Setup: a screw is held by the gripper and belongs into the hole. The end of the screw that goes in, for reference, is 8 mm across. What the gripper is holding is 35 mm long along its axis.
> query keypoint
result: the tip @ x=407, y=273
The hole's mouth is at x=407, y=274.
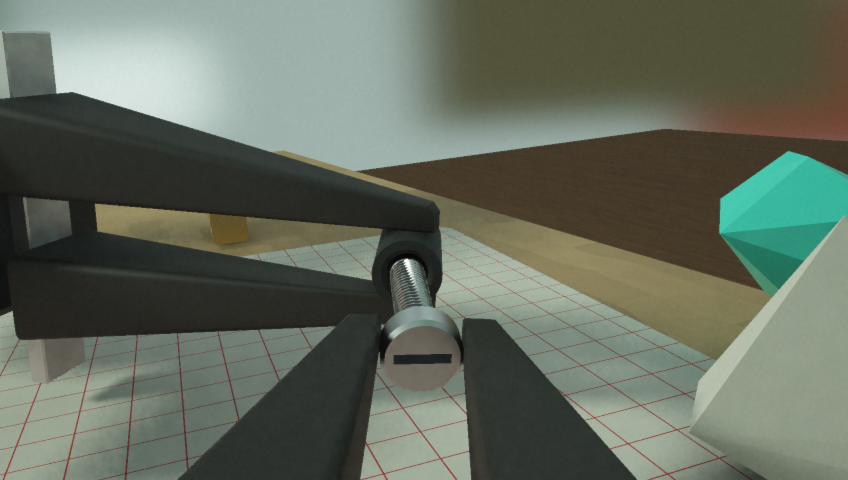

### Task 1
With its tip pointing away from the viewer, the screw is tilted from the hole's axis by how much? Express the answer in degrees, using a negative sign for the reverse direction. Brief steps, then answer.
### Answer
Tip at x=407, y=273
30 mm back along its center line: x=420, y=344
If it were straight, that would be at x=401, y=326
The difference has a component of 17.5 px away from the viewer
At about 5.06 px/mm, that's 17.5 / 5.06 = 3.5 mm
Its tail end leans asin(3.5 / 30) = 7° that way, so its tip points toward the viewer
Answer: -7
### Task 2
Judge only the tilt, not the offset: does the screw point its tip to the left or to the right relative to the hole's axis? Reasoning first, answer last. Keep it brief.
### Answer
Tip at x=407, y=273
30 mm back along its center line: x=420, y=344
If it were straight, that would be at x=401, y=326
The difference has a component of 20.9 px to the right
At about 5.47 px/mm, that's 20.9 / 5.47 = 3.8 mm
Its tail end leans asin(3.8 / 30) = 7° that way, so its tip points to the left
Answer: left
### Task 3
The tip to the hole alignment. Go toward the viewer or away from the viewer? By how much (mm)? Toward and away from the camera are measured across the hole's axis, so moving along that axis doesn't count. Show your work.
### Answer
Tip at x=407, y=273, hole at x=407, y=274
Gap along the axis ≈ 0.8 mm
Pushed straight in, it lands at x=407, y=272
Its miss has a component of 2.2 px toward the viewer
Scale that way ≈ 4.24 px/mm
Offset = 2.2 / 4.24 = 0.5 mm
Answer: away, 0.5 mm
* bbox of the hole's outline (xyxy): [386, 254, 427, 294]
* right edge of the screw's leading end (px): x=424, y=274
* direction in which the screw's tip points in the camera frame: [-0.10, -0.39, 0.91]
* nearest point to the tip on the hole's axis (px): x=406, y=275
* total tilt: 10 degrees
